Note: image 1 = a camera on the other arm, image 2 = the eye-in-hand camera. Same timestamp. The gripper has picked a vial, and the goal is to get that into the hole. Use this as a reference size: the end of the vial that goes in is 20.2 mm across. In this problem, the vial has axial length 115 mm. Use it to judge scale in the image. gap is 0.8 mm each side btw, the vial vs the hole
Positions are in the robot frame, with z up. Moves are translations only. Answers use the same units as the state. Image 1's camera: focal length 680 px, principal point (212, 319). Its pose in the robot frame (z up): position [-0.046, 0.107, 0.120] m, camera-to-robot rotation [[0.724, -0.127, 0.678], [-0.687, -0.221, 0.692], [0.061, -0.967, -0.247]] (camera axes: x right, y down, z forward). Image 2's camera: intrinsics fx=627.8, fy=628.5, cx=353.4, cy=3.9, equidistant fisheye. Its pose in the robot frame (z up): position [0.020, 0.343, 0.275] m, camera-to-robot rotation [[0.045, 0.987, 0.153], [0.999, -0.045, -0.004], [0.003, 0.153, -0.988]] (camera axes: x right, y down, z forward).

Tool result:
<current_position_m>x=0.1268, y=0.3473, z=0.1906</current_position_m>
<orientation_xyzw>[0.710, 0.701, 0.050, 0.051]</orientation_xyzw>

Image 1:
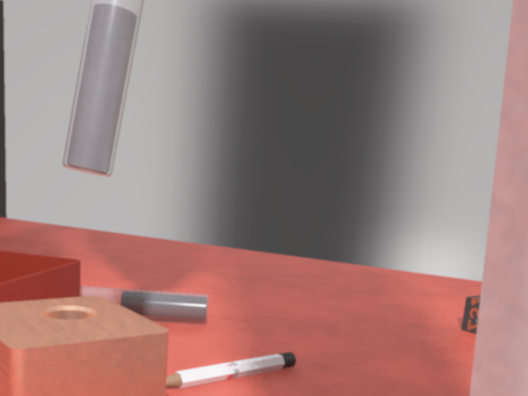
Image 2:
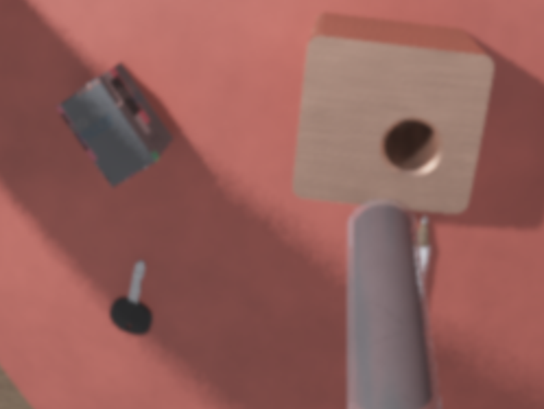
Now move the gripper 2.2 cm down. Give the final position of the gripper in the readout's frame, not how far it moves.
x=0.1268, y=0.3473, z=0.1686
